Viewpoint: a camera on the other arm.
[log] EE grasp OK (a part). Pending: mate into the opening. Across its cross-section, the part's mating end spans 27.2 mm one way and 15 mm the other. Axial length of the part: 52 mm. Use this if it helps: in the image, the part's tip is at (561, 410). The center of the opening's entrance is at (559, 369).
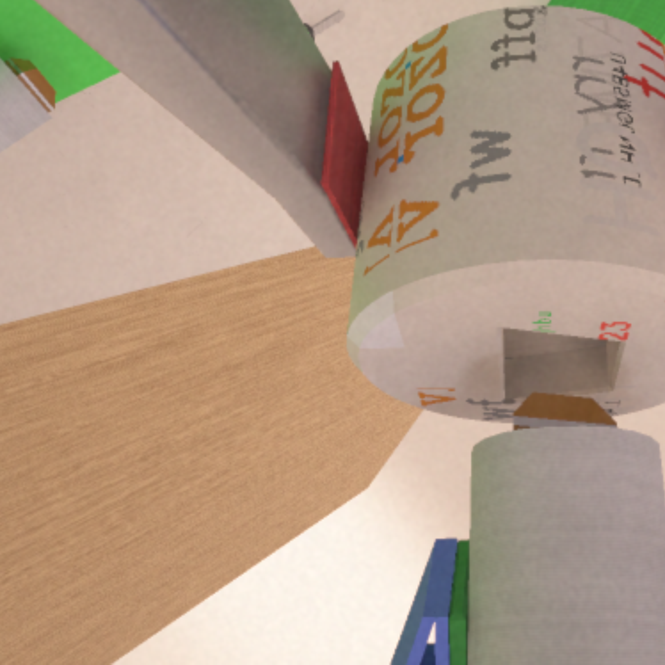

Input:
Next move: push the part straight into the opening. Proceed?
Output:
Yes. It's lined up and straight, so push it straight in.
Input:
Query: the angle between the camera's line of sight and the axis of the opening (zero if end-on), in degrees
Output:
68°
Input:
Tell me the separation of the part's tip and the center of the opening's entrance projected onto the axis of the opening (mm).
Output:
6.8 mm
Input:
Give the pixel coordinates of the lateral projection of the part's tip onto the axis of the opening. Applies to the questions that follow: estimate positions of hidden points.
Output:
(561, 410)
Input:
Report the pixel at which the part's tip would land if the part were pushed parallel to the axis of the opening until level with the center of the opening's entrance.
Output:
(559, 369)
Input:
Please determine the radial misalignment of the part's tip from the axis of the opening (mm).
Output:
0.0 mm
